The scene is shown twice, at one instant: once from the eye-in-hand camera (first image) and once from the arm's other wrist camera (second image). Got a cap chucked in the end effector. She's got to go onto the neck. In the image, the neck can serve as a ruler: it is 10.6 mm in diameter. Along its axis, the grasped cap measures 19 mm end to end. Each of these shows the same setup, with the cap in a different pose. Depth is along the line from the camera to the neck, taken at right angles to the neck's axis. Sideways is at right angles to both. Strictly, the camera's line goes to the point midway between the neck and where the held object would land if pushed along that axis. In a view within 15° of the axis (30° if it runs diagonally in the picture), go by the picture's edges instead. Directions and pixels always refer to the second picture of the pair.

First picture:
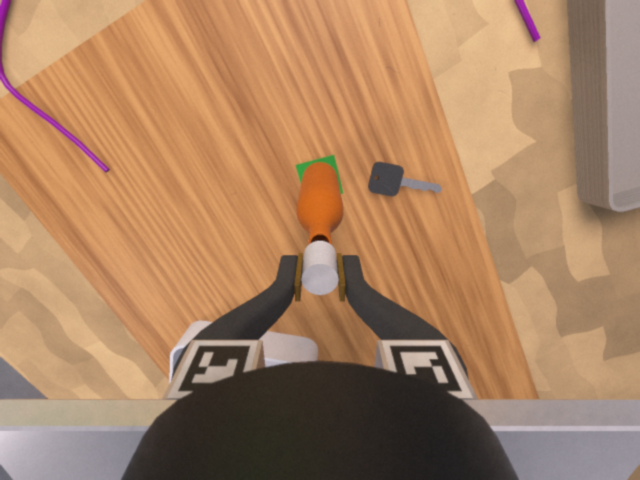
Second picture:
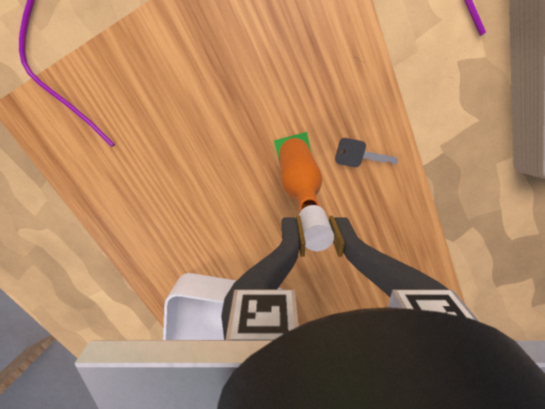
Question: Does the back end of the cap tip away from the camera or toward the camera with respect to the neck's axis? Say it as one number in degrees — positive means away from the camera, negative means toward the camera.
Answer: 0

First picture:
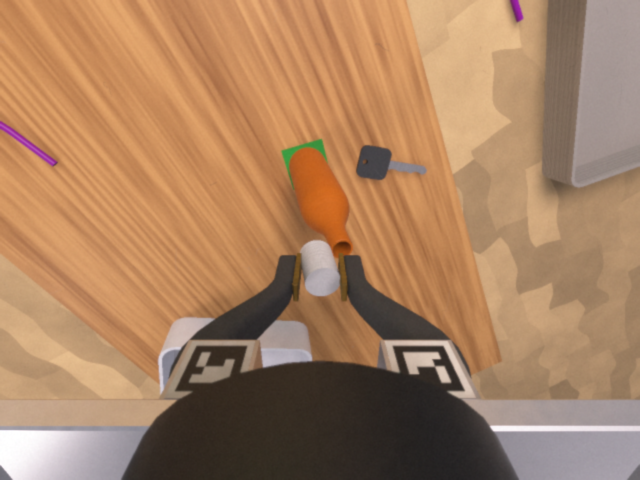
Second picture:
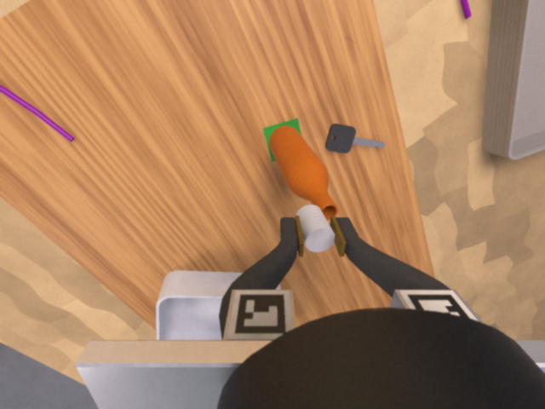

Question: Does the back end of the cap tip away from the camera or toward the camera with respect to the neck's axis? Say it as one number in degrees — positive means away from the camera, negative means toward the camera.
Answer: -1

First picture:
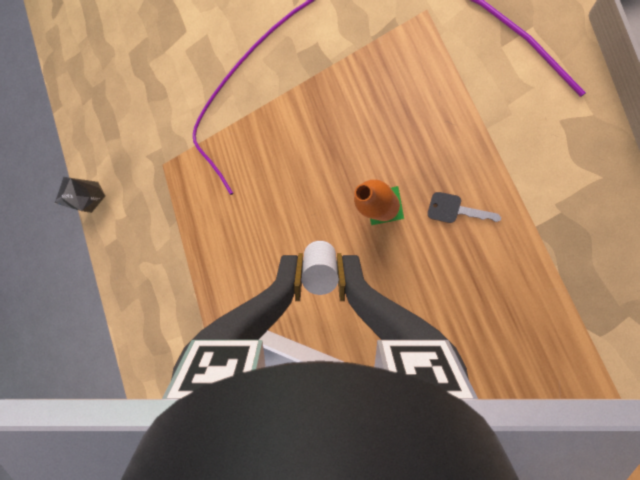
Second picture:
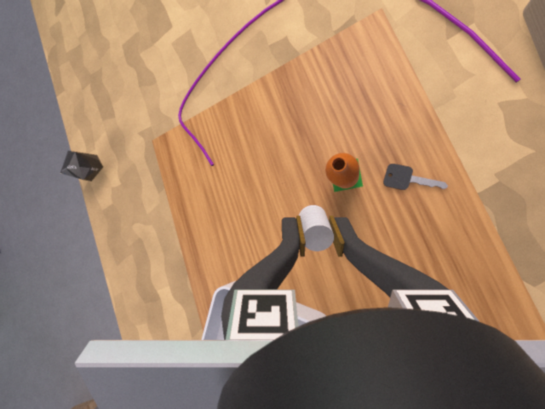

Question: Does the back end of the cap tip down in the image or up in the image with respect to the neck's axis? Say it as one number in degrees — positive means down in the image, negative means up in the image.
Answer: +24
